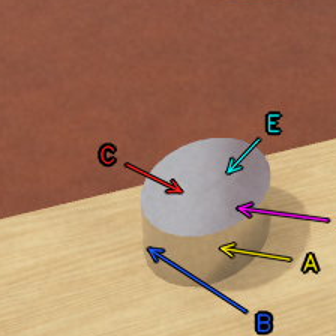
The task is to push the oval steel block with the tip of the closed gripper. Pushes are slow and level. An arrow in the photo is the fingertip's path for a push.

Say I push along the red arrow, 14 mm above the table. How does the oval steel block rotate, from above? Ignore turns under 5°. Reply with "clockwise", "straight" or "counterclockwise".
straight
